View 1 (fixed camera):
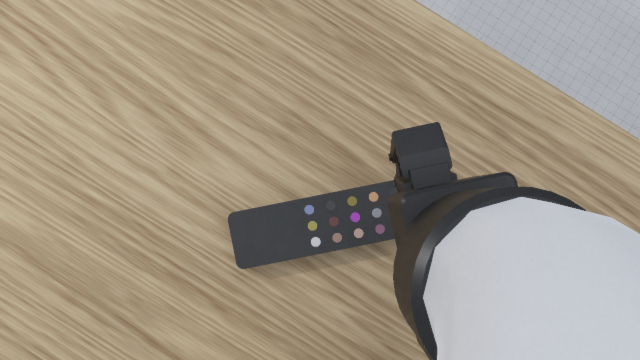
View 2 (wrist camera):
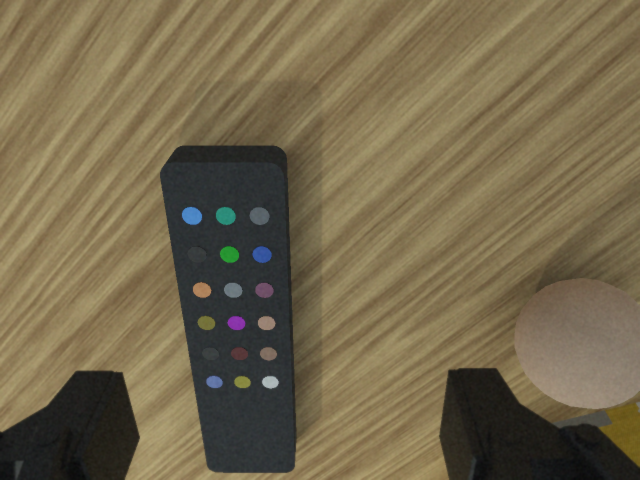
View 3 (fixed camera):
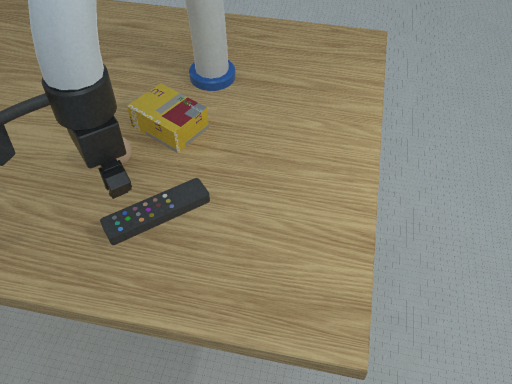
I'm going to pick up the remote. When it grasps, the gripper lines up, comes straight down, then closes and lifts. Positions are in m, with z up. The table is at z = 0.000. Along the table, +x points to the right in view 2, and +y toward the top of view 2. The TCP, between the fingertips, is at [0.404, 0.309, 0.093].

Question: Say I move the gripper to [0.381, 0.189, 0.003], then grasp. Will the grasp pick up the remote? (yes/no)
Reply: yes

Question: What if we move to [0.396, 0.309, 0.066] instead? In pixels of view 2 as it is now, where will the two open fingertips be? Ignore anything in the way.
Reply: [132, 333] and [394, 331]

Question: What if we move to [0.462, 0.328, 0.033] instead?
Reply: [360, 218] and [594, 216]

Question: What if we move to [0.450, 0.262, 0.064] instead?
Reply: [321, 438] and [548, 437]

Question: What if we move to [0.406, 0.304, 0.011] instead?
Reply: [207, 250] and [404, 248]

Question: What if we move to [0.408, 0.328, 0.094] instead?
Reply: [131, 344] and [469, 342]

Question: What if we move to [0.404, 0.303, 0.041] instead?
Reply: [184, 298] and [410, 296]

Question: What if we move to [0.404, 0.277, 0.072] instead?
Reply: [172, 426] and [417, 424]
